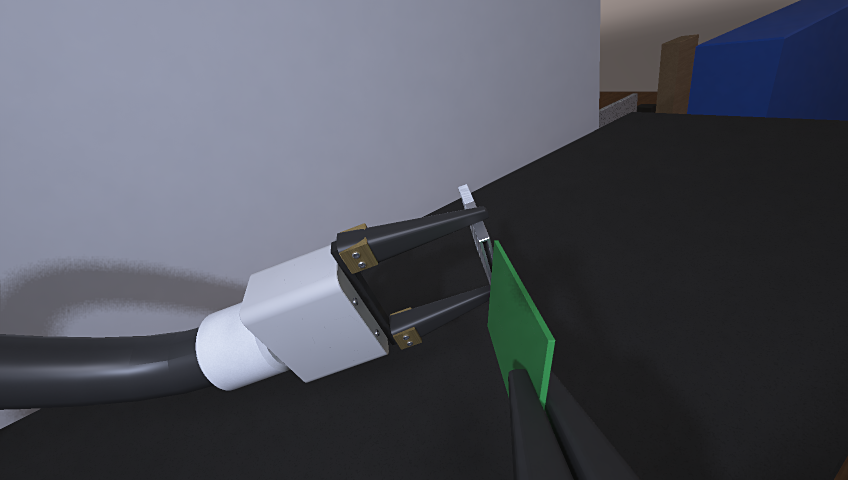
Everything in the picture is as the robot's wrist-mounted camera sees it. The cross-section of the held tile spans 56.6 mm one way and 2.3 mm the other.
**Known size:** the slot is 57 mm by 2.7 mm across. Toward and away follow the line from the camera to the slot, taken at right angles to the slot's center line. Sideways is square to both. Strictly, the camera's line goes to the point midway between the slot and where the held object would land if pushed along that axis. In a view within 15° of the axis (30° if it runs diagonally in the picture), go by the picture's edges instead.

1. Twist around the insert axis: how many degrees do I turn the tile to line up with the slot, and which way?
20°, counterclockwise
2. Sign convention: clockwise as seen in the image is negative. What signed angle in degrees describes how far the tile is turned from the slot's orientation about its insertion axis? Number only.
-20
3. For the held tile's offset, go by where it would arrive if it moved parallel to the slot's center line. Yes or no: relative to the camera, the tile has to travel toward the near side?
No
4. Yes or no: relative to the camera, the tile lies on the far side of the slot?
No
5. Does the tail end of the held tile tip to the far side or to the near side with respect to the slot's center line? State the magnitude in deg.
Near side, 20°
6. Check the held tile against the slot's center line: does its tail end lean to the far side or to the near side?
Near side
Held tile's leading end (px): (492, 285)
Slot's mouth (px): (494, 275)
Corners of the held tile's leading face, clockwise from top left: (494, 240), (498, 240), (491, 325), (487, 325)
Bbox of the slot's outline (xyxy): [482, 241, 504, 303]
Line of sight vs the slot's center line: 47°
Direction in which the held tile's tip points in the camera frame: [0.00, -0.34, 0.94]
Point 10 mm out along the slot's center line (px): (498, 286)
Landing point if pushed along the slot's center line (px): (488, 274)
